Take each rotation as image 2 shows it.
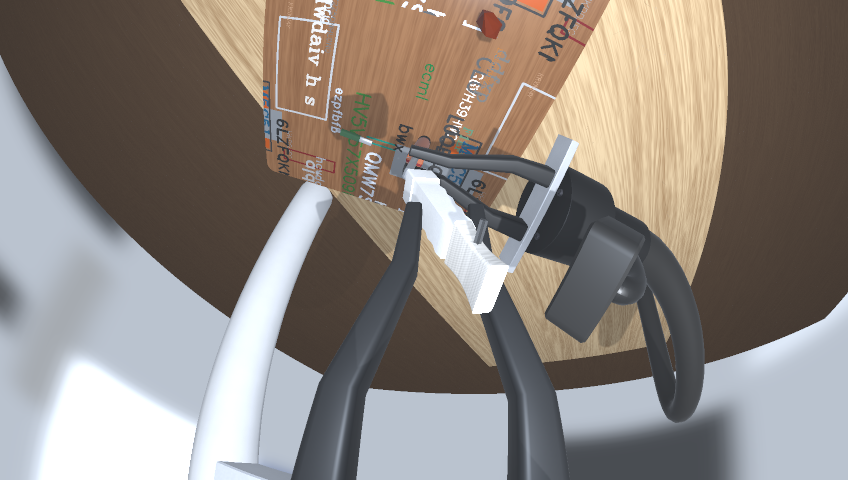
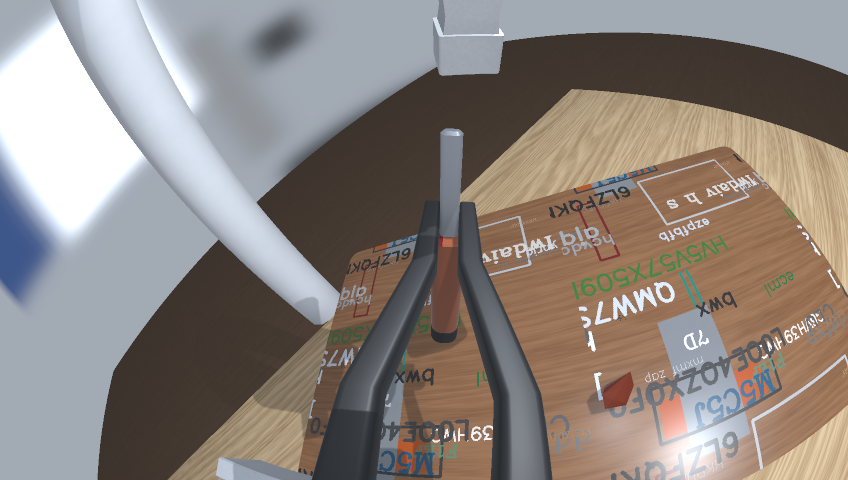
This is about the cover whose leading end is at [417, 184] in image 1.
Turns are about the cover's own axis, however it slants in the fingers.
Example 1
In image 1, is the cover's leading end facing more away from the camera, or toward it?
away
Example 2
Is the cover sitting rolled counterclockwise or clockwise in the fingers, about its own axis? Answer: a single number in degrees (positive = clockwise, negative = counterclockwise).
11
